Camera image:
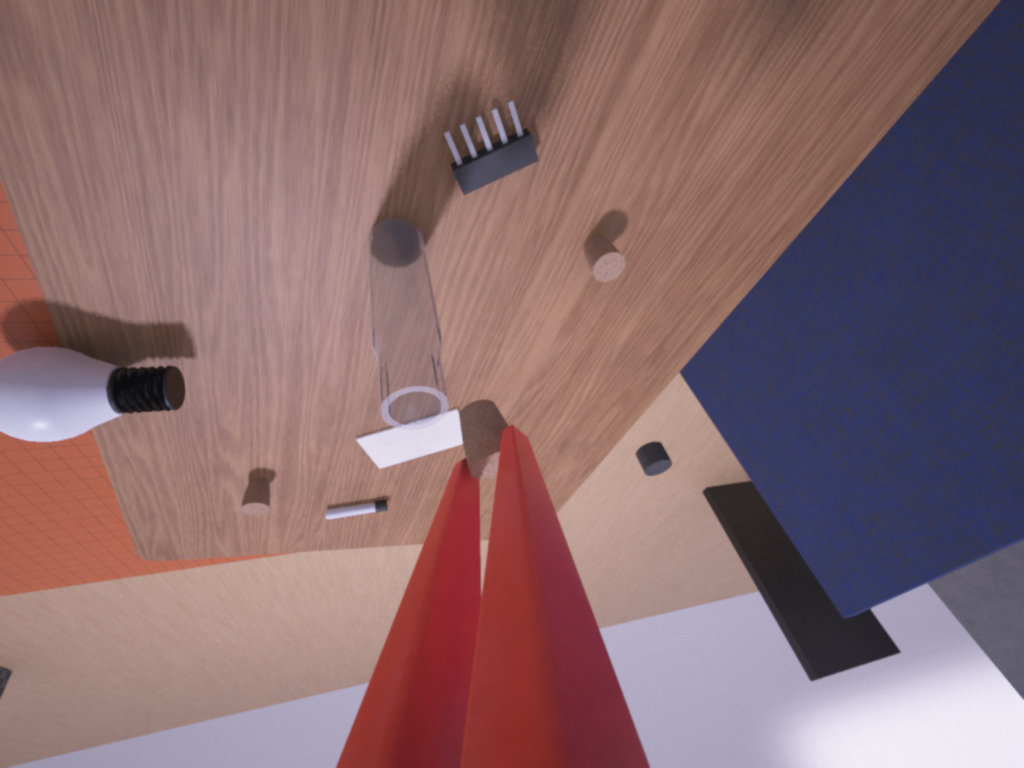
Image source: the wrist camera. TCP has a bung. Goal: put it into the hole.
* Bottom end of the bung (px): (477, 411)
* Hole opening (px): (415, 409)
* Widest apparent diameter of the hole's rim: 53 px
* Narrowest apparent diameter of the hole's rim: 33 px
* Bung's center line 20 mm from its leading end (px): (493, 455)
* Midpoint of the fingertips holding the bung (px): (490, 449)
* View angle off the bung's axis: 59.0°
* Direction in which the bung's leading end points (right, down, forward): [-0.33, -0.77, 0.55]
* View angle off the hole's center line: 50.4°
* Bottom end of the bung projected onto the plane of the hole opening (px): (476, 408)
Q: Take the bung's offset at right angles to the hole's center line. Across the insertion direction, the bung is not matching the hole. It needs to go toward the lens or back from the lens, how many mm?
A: Toward the lens, 6.5 mm.
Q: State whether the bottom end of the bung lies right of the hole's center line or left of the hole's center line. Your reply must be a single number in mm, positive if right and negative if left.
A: 23.0
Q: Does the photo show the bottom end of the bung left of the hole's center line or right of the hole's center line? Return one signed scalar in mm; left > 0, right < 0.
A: -23.0
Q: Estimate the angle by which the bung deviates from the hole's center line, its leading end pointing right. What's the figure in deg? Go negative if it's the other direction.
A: -6.1
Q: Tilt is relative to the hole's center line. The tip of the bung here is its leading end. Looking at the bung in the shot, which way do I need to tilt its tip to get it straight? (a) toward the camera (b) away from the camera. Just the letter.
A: b
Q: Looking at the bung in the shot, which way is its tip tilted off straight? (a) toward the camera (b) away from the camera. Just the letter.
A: a
